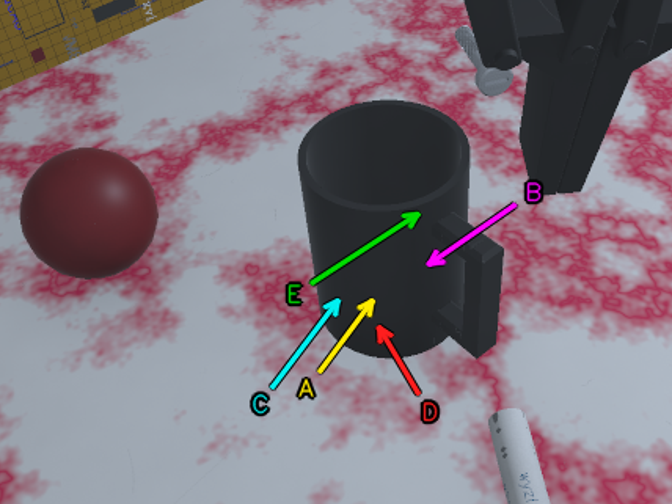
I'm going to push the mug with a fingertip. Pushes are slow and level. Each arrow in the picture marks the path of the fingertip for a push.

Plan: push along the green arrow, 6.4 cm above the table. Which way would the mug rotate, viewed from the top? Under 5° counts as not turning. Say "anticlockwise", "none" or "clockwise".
anticlockwise

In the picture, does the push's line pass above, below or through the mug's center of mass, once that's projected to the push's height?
Below it

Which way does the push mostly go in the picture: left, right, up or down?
right

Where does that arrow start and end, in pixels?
From [312, 282] to [417, 214]
